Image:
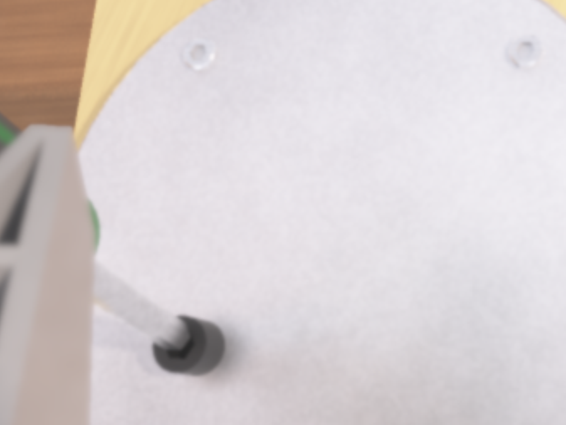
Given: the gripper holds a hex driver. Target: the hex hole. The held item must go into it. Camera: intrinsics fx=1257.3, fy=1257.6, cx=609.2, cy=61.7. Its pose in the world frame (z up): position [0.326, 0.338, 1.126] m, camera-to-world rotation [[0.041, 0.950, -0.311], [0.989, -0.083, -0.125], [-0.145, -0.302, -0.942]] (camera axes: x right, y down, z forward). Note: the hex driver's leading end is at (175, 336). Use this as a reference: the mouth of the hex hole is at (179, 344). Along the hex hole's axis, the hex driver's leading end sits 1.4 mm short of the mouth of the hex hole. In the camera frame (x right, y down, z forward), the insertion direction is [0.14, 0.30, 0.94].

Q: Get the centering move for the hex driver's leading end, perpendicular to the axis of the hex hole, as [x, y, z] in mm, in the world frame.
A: [0.9, -0.1, 0.0]

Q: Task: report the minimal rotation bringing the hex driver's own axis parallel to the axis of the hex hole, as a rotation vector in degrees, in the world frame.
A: [10, 5, 0]

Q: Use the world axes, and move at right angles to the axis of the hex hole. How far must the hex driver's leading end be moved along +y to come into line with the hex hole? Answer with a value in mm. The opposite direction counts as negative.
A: 0

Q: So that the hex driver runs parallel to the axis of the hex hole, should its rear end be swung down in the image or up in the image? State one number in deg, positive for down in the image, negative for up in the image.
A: 7

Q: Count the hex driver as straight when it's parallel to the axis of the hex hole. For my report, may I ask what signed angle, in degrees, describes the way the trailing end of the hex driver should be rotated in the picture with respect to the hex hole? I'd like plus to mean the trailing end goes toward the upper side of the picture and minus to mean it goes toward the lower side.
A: -7°

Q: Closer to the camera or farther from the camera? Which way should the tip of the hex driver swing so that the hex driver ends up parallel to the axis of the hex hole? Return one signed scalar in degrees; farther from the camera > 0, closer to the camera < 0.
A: -8

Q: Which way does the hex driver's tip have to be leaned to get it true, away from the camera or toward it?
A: Toward

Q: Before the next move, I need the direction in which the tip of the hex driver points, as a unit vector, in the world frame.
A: [0.09, -0.17, -0.98]

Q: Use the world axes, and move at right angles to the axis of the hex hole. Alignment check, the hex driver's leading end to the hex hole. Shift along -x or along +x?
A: +x

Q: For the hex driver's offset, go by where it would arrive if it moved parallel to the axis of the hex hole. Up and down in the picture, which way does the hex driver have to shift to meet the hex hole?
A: Down

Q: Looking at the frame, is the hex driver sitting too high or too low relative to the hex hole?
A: Too high

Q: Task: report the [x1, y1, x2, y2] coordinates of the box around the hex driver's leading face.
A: [161, 322, 190, 349]

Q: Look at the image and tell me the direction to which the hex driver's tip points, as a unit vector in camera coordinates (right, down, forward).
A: [-0.02, 0.40, 0.92]

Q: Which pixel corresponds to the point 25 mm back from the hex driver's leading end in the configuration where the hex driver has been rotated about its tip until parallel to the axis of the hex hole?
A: (75, 315)

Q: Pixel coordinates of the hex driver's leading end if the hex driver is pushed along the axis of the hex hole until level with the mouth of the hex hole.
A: (180, 337)
